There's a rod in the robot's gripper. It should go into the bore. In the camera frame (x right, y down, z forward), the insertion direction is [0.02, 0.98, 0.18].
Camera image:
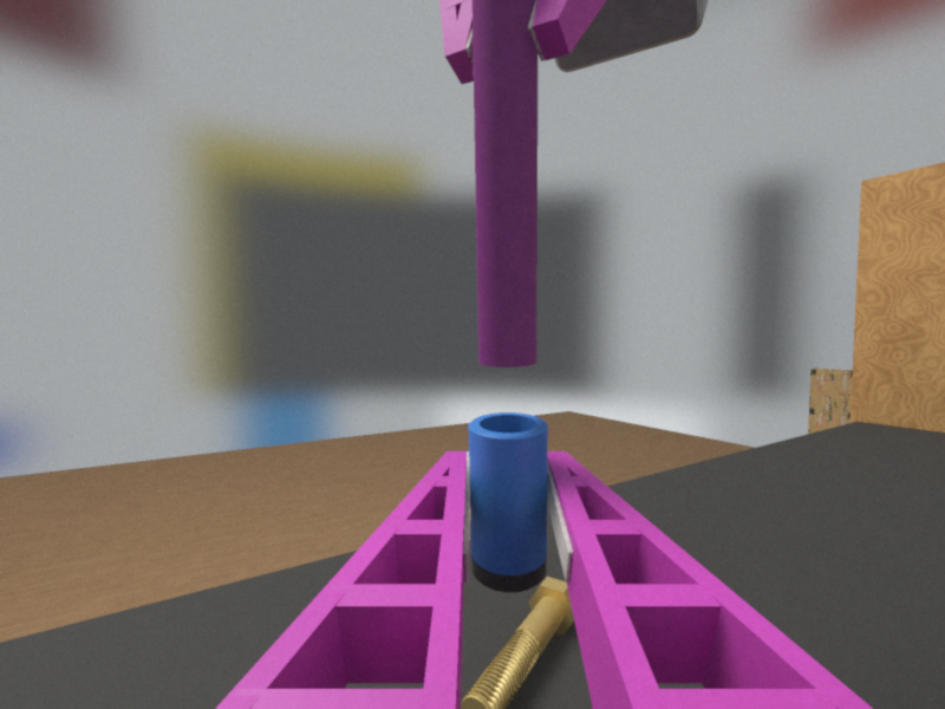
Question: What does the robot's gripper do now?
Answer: It's lined up and straight, so slide it straight in.
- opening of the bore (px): (507, 423)
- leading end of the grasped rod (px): (507, 361)
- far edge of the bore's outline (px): (507, 414)
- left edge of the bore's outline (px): (479, 423)
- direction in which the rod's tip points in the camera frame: [0.02, 0.98, 0.18]
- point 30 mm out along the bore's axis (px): (506, 269)
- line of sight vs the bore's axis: 72°
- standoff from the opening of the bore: 12.4 mm
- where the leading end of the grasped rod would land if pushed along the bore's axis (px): (507, 423)
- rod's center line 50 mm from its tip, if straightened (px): (505, 79)
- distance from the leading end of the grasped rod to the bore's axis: 0.0 mm
